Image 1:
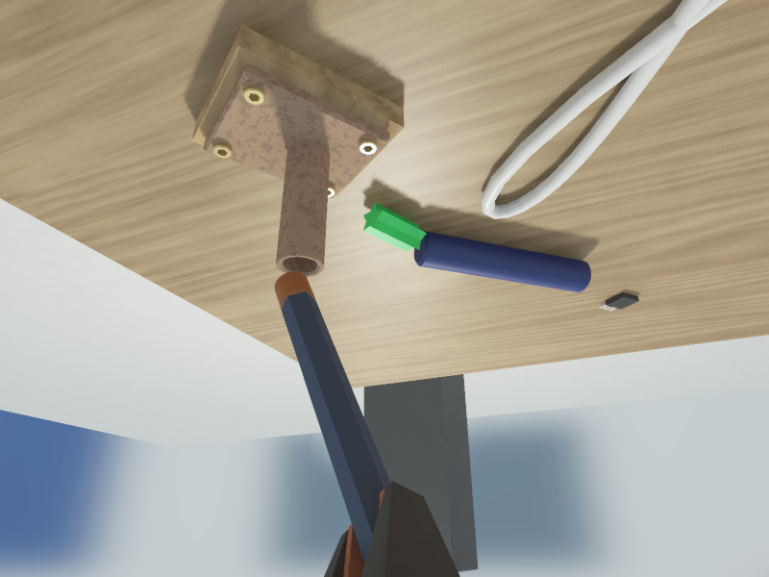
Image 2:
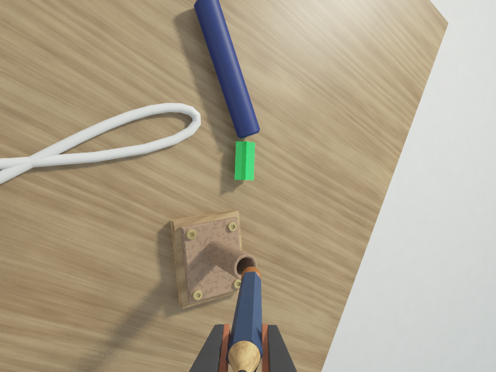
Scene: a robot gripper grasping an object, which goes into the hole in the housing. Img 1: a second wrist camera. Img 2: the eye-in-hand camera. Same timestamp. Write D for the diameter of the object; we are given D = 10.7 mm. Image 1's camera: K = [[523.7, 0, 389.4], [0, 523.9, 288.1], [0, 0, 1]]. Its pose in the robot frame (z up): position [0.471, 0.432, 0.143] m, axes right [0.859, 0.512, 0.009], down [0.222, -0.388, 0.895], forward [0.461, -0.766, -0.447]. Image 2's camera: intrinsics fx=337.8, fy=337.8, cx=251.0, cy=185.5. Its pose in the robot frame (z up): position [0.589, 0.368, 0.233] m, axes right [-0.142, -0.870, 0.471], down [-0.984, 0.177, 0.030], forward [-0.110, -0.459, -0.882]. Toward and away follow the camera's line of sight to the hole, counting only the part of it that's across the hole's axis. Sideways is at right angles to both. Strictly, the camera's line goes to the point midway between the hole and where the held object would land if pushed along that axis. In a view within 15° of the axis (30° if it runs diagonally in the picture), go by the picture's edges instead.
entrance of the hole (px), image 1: (299, 266)
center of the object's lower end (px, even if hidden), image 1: (290, 283)
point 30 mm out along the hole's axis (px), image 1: (293, 355)
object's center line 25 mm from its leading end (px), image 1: (311, 338)
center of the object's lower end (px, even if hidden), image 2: (251, 275)
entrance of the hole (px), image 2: (245, 267)
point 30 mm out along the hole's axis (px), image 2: (273, 282)
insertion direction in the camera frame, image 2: [-0.47, -0.03, 0.88]
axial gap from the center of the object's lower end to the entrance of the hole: 0.69 cm
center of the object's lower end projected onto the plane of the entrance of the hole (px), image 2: (245, 272)
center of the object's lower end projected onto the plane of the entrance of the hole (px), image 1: (292, 264)
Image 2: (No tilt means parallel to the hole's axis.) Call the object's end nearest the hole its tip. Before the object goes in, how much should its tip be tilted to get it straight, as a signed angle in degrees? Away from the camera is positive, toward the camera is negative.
-27°
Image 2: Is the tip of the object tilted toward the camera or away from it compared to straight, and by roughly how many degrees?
Away from the camera, 27°
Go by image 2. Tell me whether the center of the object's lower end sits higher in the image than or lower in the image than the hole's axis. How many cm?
0.25 cm lower
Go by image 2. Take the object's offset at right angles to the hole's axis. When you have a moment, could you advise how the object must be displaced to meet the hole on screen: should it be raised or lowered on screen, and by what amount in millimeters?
Raised, 2.5 mm
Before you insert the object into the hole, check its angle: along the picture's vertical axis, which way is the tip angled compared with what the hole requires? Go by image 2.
Up
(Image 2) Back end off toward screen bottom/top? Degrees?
Toward screen bottom, 13°
